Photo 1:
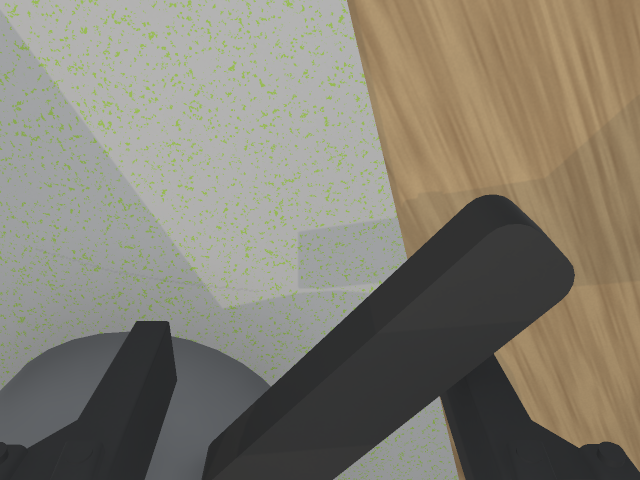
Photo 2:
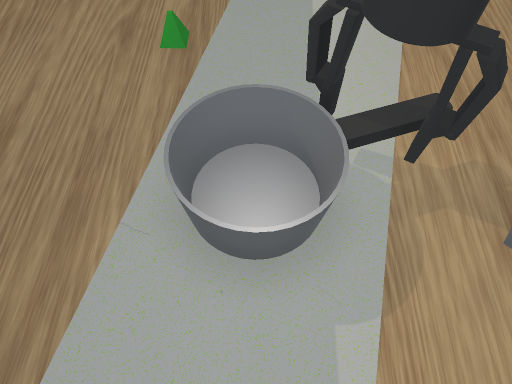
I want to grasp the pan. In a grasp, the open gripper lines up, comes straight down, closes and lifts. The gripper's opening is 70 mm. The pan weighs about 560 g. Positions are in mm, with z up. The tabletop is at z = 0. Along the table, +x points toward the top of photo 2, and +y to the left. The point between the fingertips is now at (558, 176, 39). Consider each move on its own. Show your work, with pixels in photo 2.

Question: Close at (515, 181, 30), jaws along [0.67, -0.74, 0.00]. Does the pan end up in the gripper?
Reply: Open fingertips: (339, 207) and (394, 159)
Their height above the table: 30 mm
Way in: a finger hits the pan at (340, 188).
Answer: No

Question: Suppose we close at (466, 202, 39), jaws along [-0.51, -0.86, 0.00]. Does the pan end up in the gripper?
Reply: Open fingertips: (308, 210) and (398, 255)
Their height above the table: 39 mm
Way in: clear.
The fingers overlap it by 28 mm from their tips.
Width at the pads: 9 mm
Once gripped, the pads press on it about 10° from head-on.
Weight: about 560 g
Center of mass: (262, 177), 61 mm horizontally from the middle of where it's gripped
The pads can hold that.
Answer: Yes.

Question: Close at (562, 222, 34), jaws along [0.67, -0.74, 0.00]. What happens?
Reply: Open fingertips: (284, 155) and (340, 114)
Their height above the table: 34 mm
Way in: clear.
The fingers overlap it by 33 mm from their tips.
Width at the pads: 8 mm
Once gripped, the pads press on it about 10° from head-on.
Weight: about 560 g
Center of mass: (262, 177), 58 mm horizontally from the middle of where it's gripped
The pads can hold that.
Answer: It's held firmly, and lifts cleanly.
